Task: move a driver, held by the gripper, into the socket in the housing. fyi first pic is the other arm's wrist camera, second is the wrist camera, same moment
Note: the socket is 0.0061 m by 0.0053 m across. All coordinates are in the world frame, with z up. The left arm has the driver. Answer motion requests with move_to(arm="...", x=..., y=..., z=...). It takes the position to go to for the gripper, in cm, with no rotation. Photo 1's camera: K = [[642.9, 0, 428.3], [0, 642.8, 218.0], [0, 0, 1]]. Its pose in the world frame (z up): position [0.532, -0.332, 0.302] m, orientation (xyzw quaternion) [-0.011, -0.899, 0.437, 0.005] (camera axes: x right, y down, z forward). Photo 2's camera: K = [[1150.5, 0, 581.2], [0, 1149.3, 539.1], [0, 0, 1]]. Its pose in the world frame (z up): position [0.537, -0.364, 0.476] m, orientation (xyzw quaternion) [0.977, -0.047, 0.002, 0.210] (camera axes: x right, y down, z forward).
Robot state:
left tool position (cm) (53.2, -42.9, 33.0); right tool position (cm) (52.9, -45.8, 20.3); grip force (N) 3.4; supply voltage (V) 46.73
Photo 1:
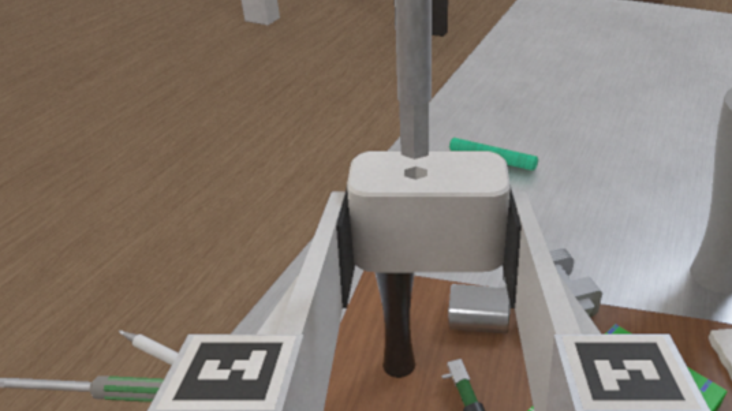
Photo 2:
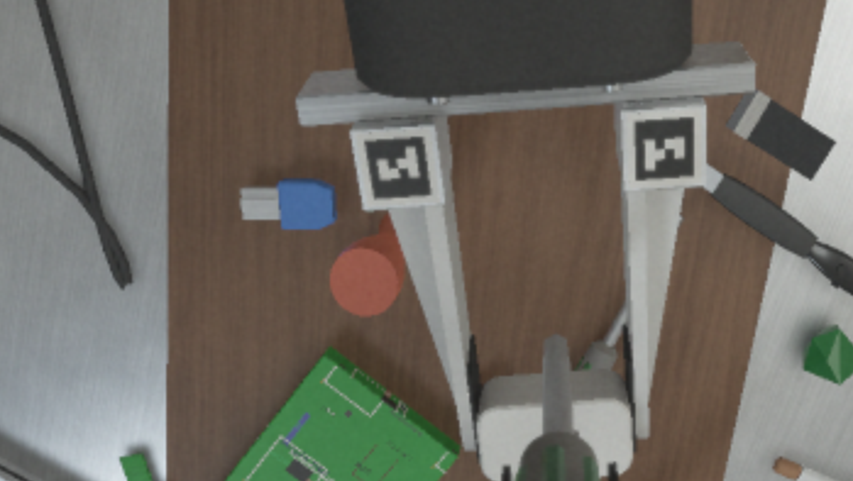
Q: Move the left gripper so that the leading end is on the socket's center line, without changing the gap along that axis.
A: move_to(arm="left", x=53.2, y=-45.9, z=32.8)
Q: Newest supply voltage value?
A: 46.73 V
